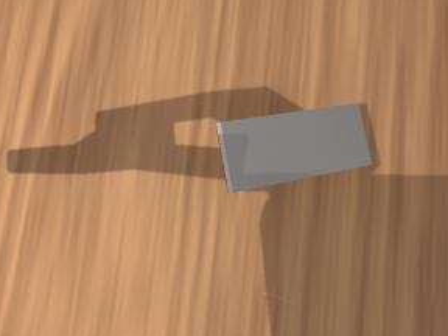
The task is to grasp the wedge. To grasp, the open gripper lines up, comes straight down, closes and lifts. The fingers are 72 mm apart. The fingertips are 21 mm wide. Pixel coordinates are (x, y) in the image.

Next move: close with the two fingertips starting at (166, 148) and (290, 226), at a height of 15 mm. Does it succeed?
No
